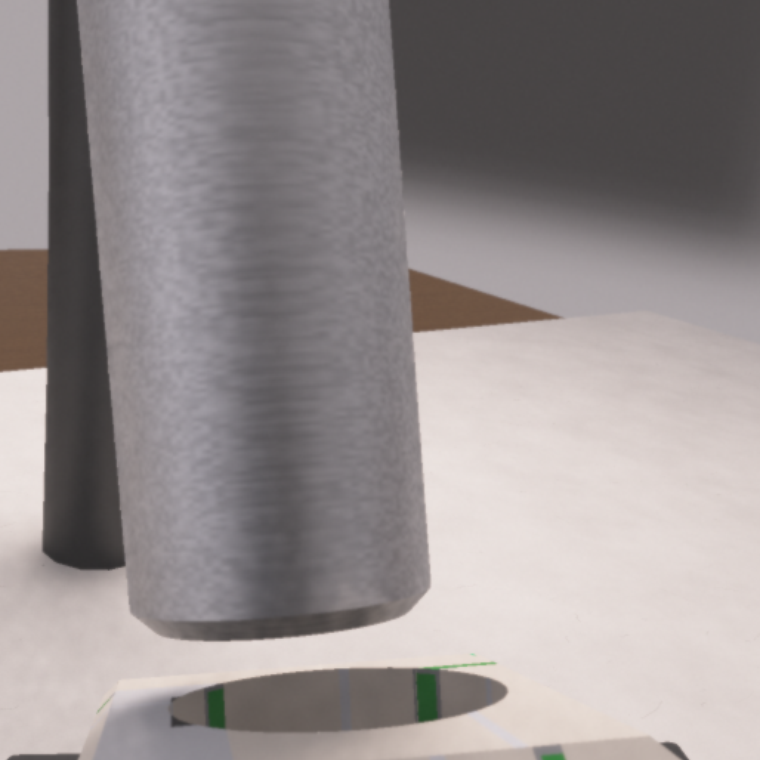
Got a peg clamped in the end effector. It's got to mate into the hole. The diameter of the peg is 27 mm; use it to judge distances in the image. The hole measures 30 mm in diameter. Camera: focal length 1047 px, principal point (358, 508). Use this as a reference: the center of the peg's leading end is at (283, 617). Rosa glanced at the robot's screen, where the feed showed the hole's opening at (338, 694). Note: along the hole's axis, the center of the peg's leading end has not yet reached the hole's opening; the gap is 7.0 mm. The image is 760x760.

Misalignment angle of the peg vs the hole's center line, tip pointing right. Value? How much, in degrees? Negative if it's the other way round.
2

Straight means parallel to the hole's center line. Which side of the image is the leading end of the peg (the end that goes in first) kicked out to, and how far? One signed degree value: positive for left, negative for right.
-2°

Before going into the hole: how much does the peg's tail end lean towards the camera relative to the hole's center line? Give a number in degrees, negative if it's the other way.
2

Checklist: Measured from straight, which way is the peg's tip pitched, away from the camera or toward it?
The tip is pitched 2° away from the camera.

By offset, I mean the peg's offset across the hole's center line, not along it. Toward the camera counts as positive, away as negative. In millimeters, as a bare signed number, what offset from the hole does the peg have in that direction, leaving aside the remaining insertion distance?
-1.6

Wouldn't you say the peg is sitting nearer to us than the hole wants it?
No

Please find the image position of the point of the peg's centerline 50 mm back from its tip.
(238, 54)

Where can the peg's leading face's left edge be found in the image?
(156, 628)

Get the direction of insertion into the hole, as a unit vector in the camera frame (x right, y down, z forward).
[0.05, 1.00, 0.01]

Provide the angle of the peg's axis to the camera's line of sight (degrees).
82°

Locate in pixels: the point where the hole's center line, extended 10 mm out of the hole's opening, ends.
(333, 582)

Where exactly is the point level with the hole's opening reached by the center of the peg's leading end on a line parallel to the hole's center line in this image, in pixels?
(287, 694)
